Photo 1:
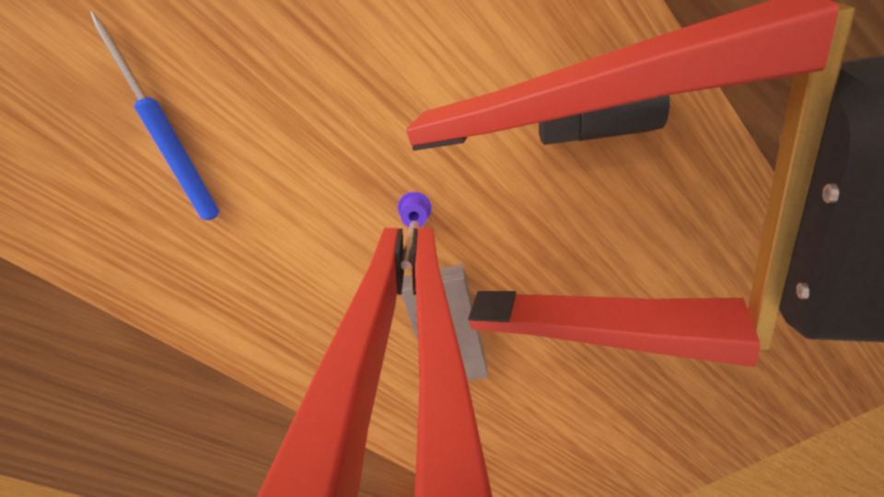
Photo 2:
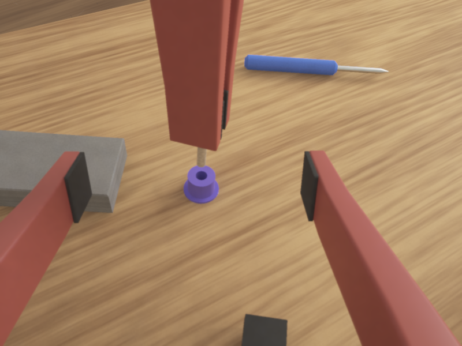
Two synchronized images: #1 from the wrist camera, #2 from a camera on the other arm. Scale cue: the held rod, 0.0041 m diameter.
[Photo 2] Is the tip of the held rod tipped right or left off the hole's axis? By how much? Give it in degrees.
2° left
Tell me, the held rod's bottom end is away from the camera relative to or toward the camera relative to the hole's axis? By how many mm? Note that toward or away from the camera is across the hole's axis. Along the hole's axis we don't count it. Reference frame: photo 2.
1 mm toward
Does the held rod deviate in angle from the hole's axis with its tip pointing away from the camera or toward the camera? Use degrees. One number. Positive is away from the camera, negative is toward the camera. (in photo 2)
-3
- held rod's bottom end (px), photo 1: (414, 224)
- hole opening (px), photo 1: (413, 216)
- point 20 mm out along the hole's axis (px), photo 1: (411, 235)
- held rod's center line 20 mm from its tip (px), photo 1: (409, 245)
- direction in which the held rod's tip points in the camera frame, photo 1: [0.03, -0.49, 0.87]
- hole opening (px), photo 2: (201, 175)
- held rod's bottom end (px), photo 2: (201, 164)
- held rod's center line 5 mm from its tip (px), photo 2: (201, 156)
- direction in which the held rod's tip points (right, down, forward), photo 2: [-0.09, 0.67, 0.74]
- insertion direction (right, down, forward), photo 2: [-0.06, 0.64, 0.77]
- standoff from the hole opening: 9 mm
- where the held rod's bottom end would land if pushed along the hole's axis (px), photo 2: (200, 176)
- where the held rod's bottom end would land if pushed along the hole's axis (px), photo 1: (415, 216)
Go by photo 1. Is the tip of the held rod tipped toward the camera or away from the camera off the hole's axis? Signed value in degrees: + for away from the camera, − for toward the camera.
1
